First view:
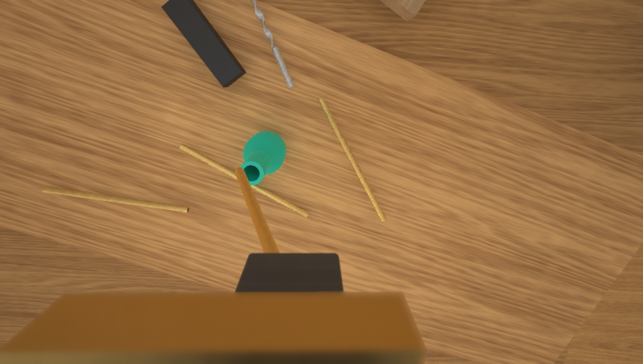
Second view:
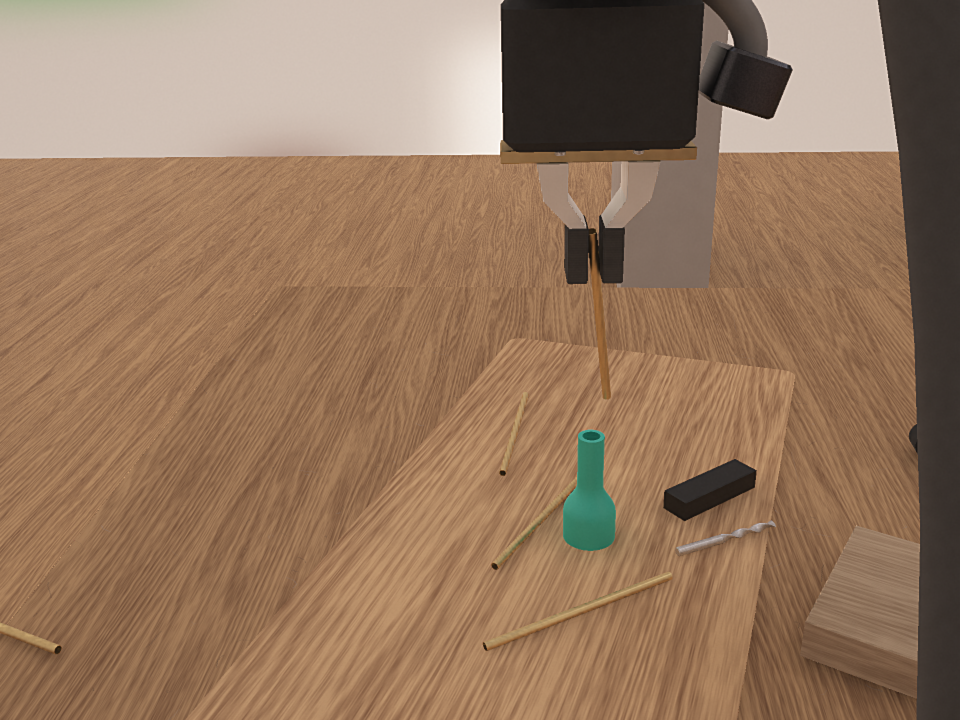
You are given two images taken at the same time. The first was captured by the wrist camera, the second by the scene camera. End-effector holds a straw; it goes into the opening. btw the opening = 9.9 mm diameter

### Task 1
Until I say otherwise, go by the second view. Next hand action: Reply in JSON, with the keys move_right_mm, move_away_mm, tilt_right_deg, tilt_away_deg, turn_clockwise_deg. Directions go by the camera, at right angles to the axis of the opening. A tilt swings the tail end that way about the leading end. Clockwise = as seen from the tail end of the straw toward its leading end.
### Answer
{"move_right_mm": -7.8, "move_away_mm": -1.8, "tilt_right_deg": 5, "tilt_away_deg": 21, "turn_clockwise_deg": 0}
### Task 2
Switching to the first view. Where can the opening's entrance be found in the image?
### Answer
x=251, y=173
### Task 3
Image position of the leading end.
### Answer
x=239, y=171
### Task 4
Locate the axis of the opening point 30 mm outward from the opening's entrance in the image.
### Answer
x=239, y=190
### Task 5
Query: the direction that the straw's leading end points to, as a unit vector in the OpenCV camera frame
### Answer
[-0.37, -0.40, 0.84]
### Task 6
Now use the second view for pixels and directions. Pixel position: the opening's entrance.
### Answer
x=591, y=436
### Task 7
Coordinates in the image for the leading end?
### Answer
x=606, y=396
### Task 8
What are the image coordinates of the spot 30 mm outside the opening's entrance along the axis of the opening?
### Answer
x=592, y=387
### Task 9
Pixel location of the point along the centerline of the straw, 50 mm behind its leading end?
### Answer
x=600, y=330
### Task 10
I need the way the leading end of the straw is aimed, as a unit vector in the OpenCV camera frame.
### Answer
[0.15, 0.70, 0.70]
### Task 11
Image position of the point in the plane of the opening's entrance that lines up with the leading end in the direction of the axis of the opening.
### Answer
x=605, y=434
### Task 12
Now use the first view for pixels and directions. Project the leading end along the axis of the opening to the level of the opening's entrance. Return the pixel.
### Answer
x=248, y=160
